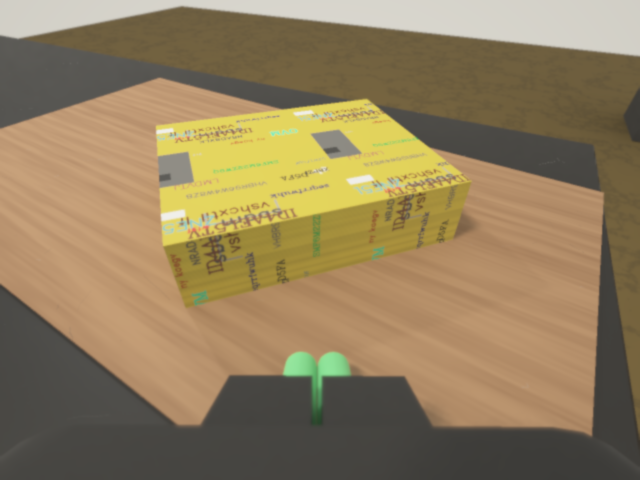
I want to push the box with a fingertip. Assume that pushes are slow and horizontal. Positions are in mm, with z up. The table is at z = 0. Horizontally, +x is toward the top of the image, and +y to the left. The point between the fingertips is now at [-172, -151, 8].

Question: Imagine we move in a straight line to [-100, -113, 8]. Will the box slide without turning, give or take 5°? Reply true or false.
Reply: false

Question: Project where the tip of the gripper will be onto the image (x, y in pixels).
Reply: [239, 235]

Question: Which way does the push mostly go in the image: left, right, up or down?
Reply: up

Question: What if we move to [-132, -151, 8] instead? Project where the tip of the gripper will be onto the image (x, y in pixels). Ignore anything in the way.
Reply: [317, 283]
